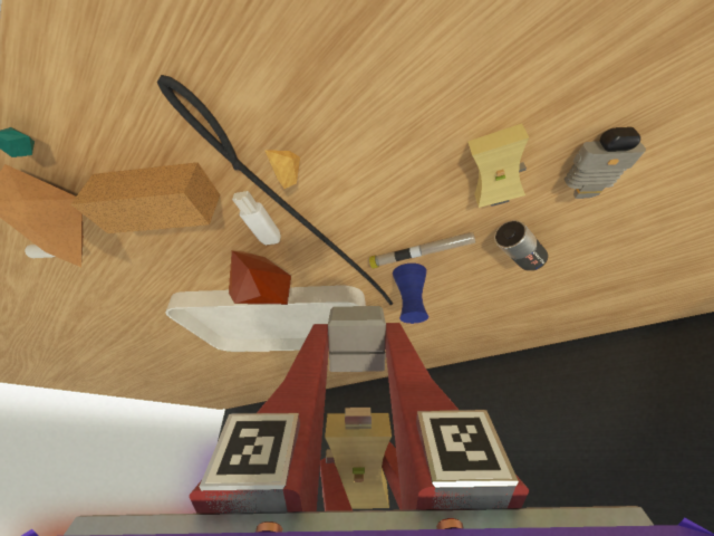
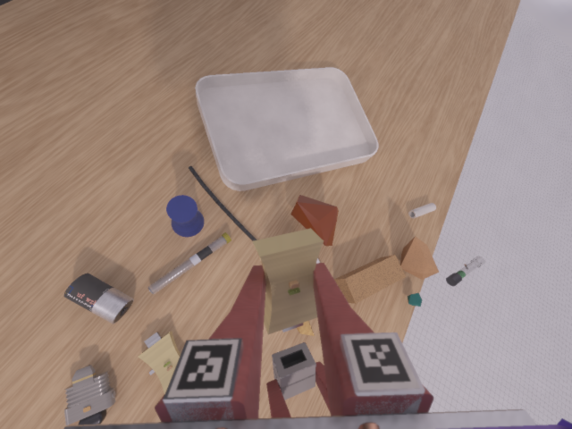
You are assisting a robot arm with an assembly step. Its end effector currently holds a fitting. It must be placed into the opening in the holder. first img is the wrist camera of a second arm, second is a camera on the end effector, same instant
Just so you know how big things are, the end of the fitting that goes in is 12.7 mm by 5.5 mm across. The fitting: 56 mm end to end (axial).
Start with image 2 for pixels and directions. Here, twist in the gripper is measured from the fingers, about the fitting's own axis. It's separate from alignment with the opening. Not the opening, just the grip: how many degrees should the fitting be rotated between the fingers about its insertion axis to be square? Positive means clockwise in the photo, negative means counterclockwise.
19.7°
